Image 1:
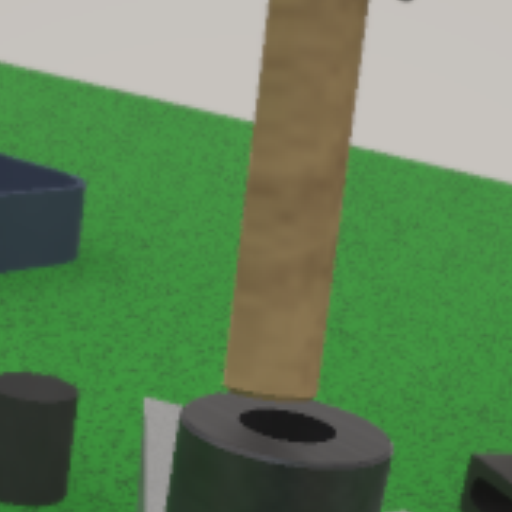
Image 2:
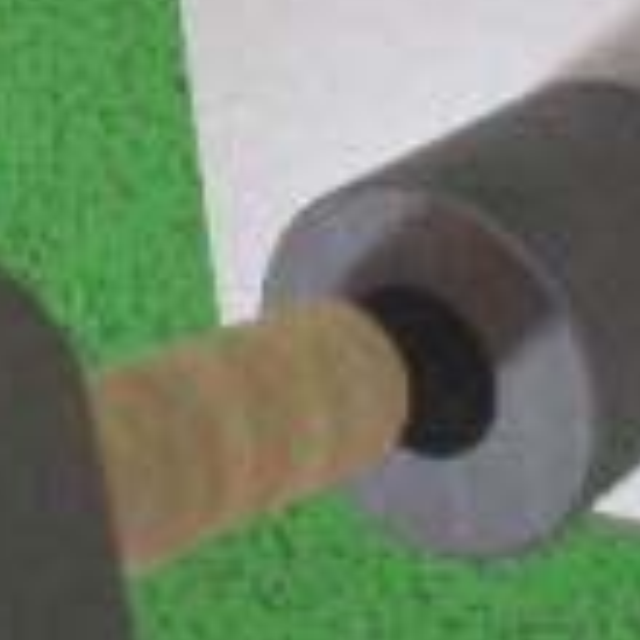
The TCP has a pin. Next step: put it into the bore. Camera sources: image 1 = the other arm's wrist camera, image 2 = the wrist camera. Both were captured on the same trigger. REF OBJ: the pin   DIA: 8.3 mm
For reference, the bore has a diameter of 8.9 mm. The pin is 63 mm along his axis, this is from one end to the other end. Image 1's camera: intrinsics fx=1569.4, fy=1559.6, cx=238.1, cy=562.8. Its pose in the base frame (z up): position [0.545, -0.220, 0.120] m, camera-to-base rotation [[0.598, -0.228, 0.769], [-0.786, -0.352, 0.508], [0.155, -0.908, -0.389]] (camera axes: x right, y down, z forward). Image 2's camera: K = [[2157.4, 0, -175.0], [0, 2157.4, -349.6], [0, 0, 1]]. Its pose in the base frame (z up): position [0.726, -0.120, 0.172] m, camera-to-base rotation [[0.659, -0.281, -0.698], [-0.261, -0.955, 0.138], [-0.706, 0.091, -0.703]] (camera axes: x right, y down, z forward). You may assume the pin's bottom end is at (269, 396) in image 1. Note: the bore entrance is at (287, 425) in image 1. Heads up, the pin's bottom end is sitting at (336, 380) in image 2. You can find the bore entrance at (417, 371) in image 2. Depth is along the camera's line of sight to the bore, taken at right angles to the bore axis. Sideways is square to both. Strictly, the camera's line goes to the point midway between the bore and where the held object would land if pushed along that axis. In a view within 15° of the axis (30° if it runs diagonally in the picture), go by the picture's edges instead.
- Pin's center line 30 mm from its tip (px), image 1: (313, 42)
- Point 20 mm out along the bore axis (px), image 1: (327, 204)
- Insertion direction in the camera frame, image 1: [-0.15, 0.91, 0.39]
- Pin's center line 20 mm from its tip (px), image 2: (123, 463)
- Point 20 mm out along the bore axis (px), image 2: (186, 518)
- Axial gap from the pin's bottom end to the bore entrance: 3 mm
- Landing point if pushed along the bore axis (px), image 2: (368, 361)
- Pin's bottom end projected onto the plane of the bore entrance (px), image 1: (263, 428)
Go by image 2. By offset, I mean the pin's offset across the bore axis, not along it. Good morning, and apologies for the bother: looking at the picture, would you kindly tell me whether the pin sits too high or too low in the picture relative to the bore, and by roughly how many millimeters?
Too high, by 2 mm
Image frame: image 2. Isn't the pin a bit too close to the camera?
No
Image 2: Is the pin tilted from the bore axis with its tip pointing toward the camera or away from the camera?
Away
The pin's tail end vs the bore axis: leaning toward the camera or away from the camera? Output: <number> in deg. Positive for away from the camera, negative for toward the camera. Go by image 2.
-9.4
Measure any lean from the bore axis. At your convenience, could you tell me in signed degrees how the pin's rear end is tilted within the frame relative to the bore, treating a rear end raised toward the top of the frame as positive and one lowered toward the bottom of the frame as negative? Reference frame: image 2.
+4.6°
